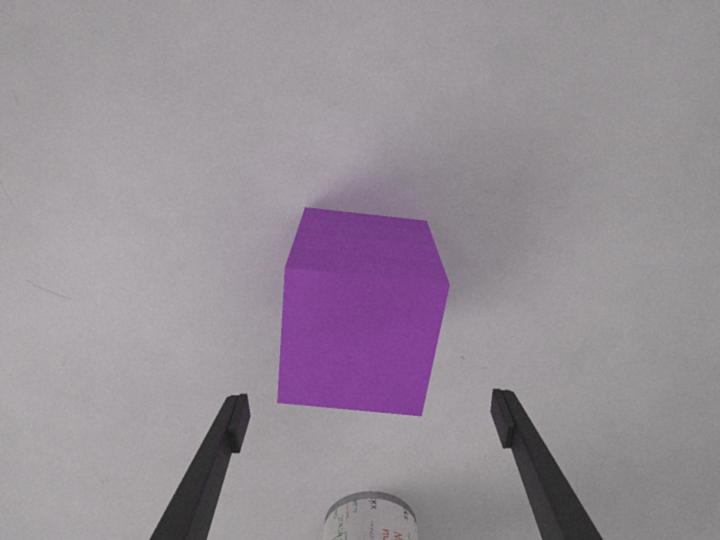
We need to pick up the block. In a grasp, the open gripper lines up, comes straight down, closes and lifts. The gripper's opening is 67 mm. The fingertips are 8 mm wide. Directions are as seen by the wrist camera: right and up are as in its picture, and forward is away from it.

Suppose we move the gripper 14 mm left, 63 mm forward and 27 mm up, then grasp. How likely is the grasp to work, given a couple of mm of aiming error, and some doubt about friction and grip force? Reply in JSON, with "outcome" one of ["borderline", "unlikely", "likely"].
{"outcome": "unlikely"}

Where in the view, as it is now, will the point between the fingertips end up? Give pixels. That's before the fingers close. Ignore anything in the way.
(333, 293)

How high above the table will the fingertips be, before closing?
21 mm

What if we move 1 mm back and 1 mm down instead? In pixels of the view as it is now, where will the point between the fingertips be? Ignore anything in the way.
(369, 404)

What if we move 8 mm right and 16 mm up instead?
(397, 345)

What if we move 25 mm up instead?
(369, 312)
